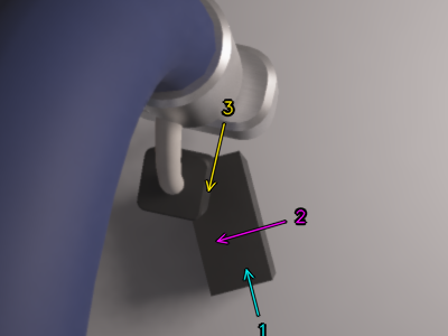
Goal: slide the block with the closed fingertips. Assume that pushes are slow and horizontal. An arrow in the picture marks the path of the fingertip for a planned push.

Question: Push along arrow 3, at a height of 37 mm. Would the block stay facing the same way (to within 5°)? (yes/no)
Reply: no
